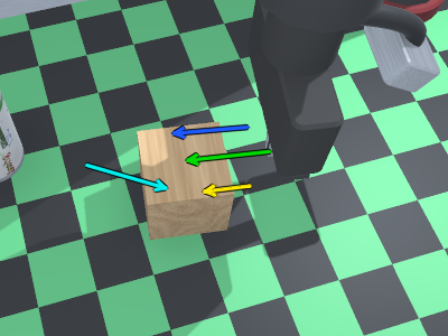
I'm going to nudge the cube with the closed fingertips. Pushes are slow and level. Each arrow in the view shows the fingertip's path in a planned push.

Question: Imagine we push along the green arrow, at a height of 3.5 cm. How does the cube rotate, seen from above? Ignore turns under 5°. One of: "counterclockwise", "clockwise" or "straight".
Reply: counterclockwise

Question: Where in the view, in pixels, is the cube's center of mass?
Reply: [183, 182]

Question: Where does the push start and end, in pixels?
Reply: From [269, 151] to [188, 160]
